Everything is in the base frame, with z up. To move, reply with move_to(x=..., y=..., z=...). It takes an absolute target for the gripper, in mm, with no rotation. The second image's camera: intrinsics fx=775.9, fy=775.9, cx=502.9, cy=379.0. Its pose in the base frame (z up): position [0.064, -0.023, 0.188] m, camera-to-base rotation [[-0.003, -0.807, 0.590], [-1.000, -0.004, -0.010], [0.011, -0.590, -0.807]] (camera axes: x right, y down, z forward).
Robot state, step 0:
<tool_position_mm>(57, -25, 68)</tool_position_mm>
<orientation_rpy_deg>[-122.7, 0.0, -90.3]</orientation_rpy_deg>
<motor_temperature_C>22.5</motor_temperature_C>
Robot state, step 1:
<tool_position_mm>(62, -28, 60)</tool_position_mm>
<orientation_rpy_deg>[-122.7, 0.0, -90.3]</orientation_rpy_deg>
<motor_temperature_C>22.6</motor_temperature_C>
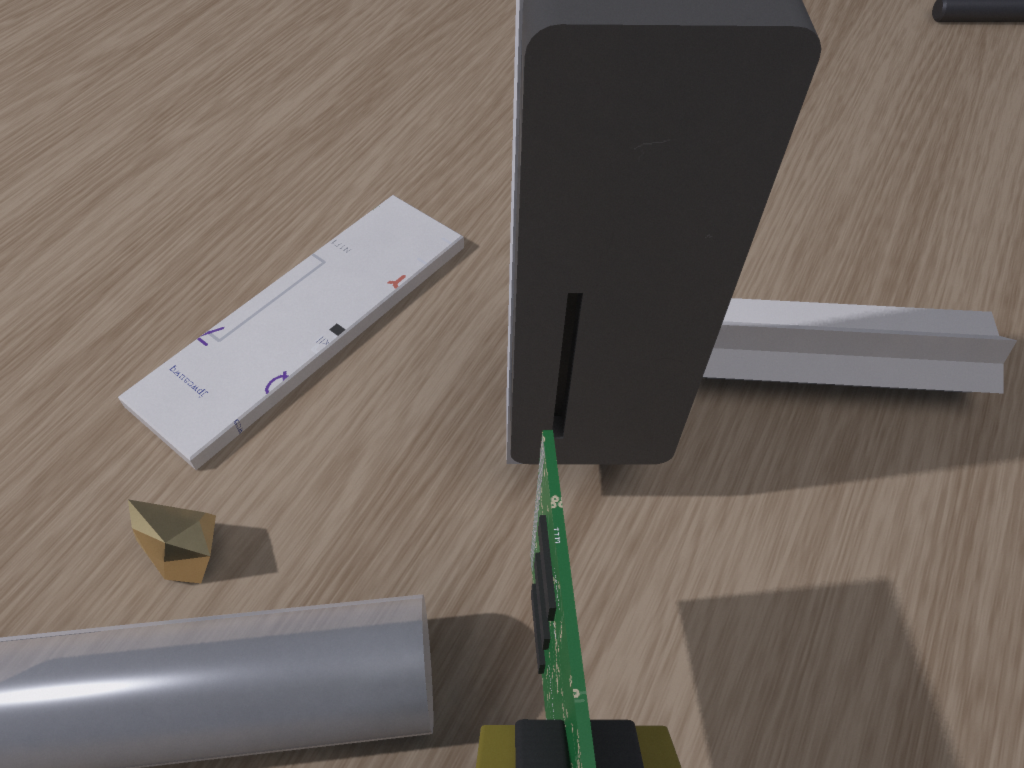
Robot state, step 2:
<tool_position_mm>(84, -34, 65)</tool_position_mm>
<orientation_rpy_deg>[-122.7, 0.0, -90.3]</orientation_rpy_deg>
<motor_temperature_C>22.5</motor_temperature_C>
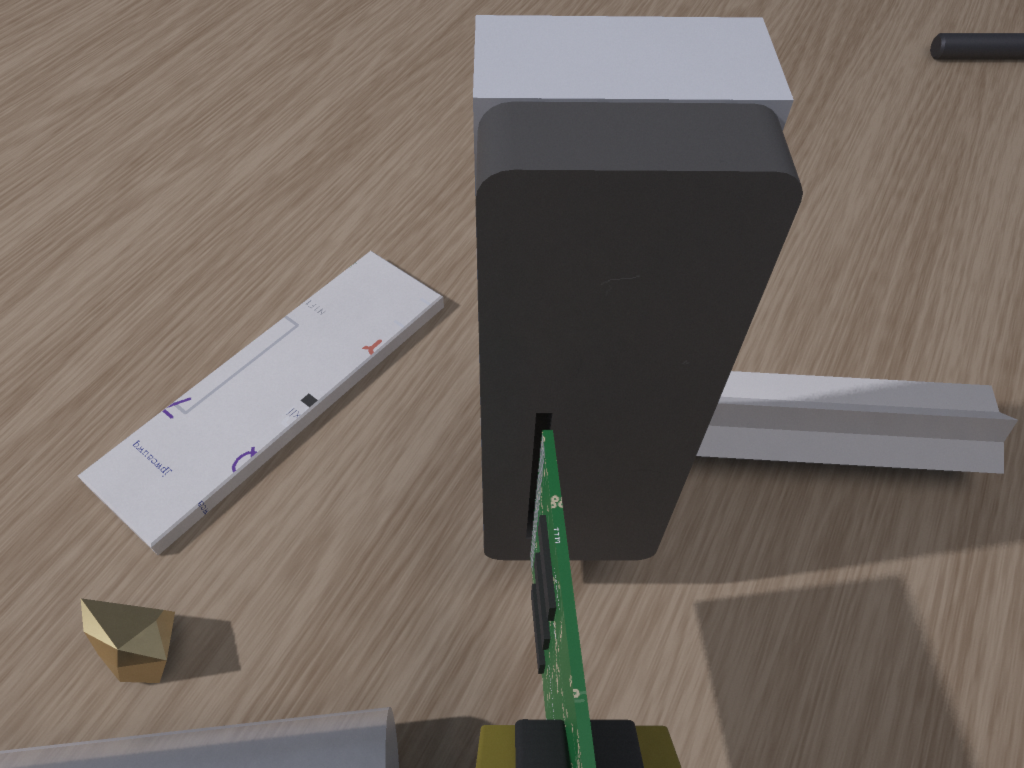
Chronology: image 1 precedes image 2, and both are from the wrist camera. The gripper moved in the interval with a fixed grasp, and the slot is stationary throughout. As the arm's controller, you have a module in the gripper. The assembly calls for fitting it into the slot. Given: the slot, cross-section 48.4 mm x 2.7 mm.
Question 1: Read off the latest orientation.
[-122.7, 0.0, -90.3]
